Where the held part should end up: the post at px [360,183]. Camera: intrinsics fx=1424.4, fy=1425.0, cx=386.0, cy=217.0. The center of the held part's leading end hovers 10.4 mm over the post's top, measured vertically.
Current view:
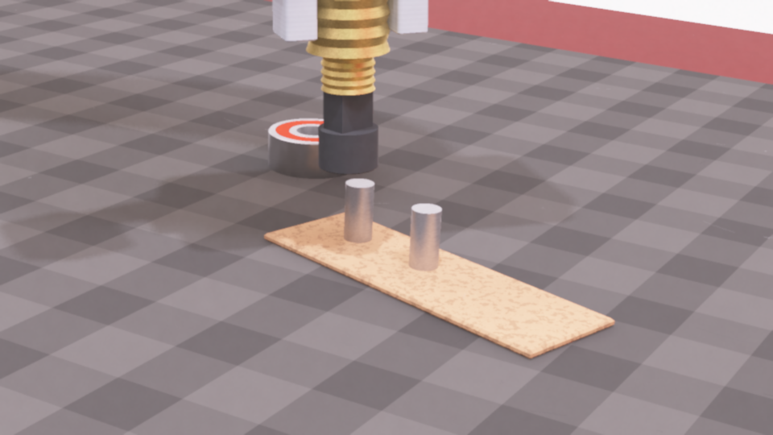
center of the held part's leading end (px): x=348, y=165
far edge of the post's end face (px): x=360, y=178
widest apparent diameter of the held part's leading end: 59 px
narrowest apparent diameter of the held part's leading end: 17 px
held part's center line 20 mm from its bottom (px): x=348, y=99
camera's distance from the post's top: 43.6 cm
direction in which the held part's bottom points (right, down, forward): [0.00, 0.94, 0.33]
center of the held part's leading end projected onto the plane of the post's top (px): x=347, y=199
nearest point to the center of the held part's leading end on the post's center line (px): x=361, y=150
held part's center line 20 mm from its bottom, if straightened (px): x=350, y=99

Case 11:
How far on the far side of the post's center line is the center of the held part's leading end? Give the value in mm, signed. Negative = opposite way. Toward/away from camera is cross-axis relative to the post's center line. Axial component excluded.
-16

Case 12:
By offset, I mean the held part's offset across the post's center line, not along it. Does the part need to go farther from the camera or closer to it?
Farther from the camera, by 16 mm.

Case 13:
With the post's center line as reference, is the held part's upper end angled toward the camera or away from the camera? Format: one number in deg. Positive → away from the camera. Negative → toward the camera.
0.5

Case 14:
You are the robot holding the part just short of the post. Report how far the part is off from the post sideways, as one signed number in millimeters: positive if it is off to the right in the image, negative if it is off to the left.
-4 mm

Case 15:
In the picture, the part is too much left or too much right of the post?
Too much left
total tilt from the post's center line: 2.4°
